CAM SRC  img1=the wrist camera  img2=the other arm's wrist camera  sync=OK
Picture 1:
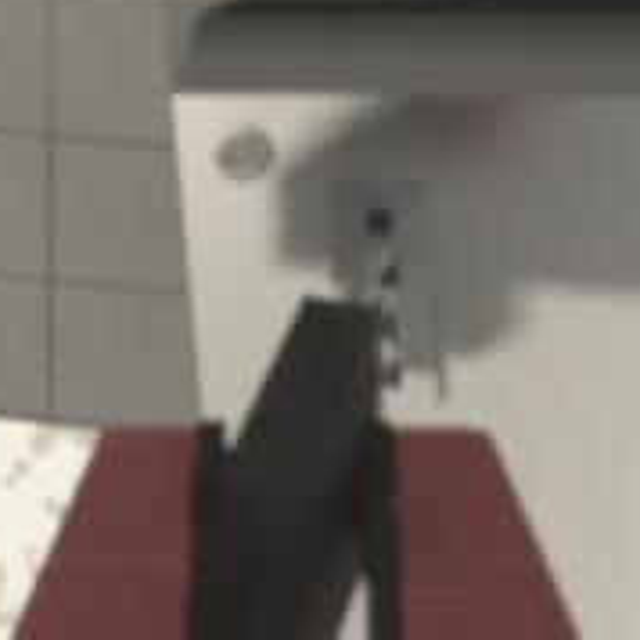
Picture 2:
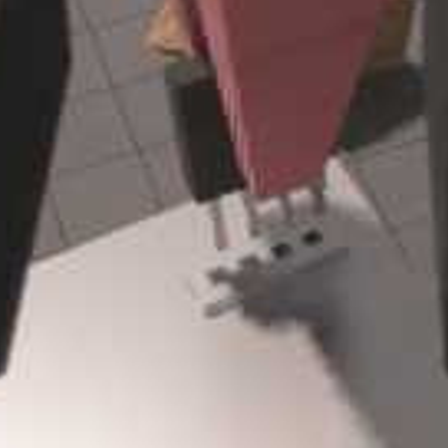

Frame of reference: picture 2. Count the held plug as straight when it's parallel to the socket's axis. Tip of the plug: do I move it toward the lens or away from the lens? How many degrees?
Away from the lens, 10°
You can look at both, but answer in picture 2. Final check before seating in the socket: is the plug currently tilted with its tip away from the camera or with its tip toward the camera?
It is tilted with its tip 10° toward the camera.
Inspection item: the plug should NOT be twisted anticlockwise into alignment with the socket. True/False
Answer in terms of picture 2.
False
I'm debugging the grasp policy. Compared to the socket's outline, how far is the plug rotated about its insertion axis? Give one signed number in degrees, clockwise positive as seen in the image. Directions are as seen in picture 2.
4°
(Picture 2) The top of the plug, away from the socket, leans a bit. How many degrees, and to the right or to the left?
4° to the left
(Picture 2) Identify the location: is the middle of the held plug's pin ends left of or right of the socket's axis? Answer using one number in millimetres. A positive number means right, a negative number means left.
+1.2
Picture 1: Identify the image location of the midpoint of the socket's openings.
[382, 301]
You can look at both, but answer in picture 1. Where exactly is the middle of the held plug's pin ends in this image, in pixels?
[378, 327]
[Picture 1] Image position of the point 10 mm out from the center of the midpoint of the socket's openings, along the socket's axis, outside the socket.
[373, 379]
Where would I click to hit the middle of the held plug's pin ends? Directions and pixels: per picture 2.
[271, 229]
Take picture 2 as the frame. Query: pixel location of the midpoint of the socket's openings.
[265, 255]
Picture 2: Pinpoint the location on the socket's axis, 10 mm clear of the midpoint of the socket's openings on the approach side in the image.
[261, 208]
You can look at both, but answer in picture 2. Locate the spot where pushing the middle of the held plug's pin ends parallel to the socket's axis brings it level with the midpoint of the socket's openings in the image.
[273, 252]
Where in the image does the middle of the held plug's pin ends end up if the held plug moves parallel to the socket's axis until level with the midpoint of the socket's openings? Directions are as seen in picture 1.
[383, 289]
